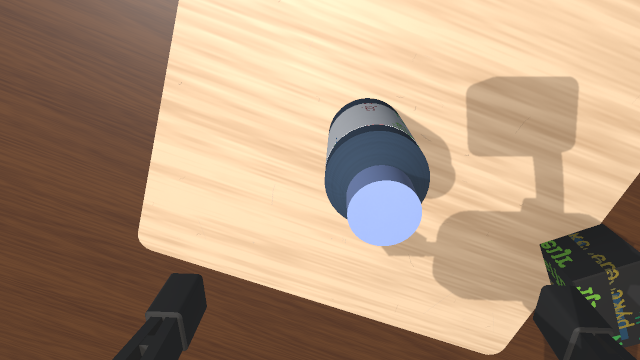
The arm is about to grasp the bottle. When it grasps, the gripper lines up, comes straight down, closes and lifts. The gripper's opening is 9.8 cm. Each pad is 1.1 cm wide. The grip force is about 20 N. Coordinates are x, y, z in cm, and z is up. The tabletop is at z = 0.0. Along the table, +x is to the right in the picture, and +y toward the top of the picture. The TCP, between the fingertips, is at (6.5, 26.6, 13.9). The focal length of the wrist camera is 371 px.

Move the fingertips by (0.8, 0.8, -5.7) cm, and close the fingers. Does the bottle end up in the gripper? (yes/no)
yes

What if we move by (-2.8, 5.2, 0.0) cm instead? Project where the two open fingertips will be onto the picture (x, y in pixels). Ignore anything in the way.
(71, 122) and (467, 127)

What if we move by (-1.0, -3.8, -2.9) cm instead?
(216, 317) and (455, 325)

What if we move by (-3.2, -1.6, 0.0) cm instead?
(113, 326) and (419, 338)

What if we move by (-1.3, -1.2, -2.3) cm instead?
(196, 275) and (462, 283)

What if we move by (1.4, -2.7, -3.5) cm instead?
(273, 288) and (513, 296)

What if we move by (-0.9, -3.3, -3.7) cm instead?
(222, 294) and (453, 301)

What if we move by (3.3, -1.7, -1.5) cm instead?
(316, 305) and (601, 315)
